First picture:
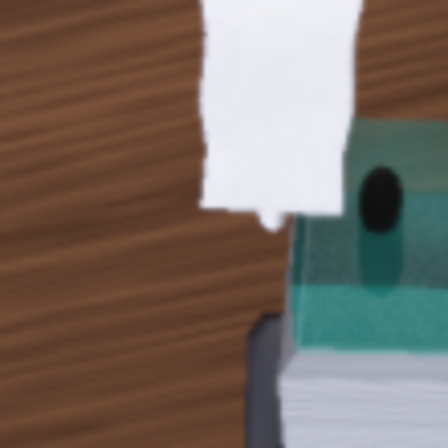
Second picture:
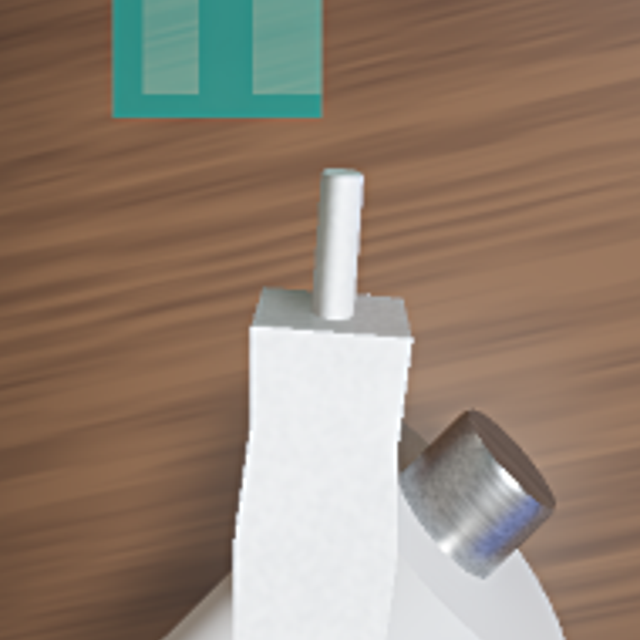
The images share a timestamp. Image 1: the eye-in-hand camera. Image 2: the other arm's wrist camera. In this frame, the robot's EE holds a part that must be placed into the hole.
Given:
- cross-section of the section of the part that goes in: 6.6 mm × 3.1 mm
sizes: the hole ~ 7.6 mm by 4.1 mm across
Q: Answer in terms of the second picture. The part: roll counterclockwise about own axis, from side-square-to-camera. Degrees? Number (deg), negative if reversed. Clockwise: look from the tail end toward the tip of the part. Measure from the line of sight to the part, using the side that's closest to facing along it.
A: 0

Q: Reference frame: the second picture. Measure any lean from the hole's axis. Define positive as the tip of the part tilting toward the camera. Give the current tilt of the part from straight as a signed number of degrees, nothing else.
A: -2

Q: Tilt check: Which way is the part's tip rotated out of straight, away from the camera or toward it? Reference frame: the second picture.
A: The tip is rotated 2° away from the camera.

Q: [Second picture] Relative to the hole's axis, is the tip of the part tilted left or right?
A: Right

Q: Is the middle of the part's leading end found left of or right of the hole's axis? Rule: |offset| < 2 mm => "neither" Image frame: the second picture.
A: Right

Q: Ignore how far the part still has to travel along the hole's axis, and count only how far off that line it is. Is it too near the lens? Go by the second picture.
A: Yes

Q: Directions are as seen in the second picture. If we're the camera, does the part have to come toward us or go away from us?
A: away from us
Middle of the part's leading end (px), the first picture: (275, 198)
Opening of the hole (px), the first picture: (380, 199)
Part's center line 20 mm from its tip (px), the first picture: (281, 56)
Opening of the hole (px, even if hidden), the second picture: (225, 105)
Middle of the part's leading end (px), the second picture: (342, 172)
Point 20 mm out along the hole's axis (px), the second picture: (224, 369)
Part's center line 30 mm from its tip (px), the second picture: (311, 592)
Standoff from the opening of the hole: 4.7 mm
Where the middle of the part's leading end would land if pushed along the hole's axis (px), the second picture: (342, 109)
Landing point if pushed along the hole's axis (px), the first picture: (277, 229)
